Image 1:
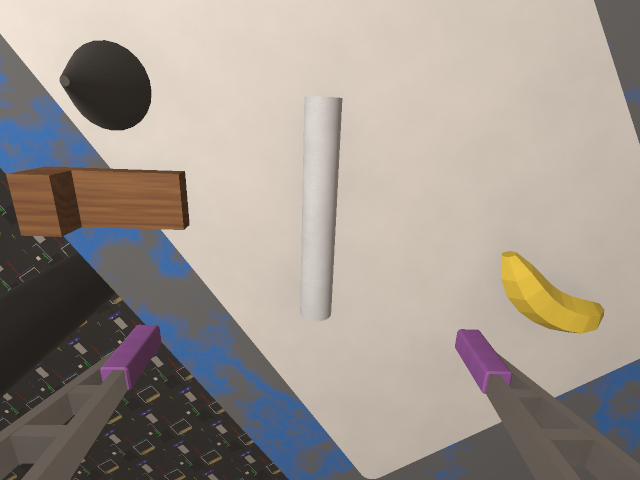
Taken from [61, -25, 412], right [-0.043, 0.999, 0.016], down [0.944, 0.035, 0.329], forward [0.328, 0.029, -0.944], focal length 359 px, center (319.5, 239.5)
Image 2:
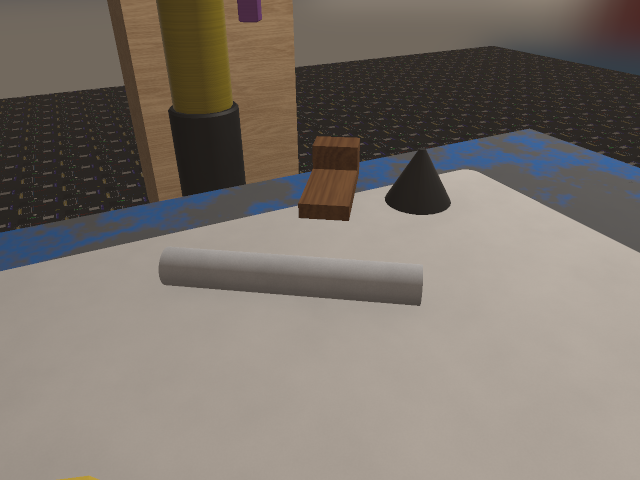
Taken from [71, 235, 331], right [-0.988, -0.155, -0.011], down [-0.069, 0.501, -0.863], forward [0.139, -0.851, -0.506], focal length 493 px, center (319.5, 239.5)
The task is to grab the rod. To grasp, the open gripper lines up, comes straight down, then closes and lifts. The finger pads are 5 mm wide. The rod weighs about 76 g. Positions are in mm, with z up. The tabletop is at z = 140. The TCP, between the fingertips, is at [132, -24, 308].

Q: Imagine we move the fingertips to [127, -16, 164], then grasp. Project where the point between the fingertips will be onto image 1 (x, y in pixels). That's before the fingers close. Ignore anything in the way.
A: [323, 213]

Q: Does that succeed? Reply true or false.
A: false
